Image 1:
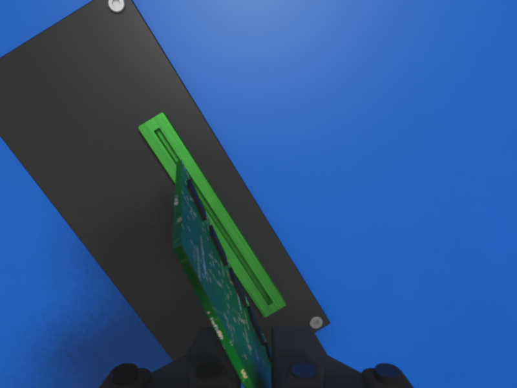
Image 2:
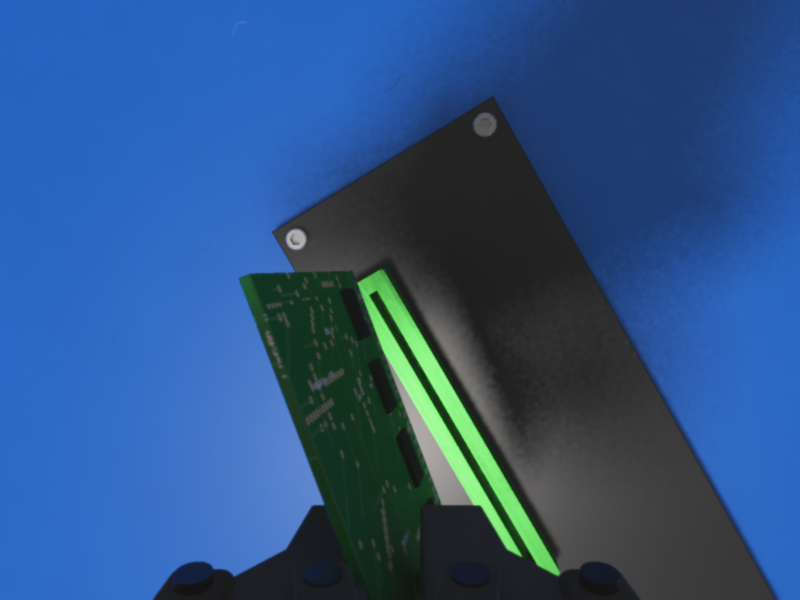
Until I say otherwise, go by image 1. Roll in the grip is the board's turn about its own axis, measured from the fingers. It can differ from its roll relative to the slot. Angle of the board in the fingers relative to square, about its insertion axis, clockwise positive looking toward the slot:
-21.2°
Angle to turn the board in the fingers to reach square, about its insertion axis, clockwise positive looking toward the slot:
+21.2°
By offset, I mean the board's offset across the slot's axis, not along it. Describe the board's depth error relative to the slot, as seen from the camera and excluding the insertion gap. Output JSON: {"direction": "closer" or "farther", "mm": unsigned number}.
{"direction": "farther", "mm": 7}
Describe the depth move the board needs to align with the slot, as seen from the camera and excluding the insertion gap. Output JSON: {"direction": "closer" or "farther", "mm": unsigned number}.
{"direction": "closer", "mm": 7}
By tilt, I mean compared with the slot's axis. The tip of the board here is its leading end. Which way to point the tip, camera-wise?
Away from the camera.
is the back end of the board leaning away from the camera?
yes
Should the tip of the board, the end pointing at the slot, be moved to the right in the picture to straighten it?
Yes
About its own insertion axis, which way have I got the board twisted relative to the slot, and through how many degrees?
Clockwise, through 8.6 degrees.
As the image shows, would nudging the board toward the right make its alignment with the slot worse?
Yes
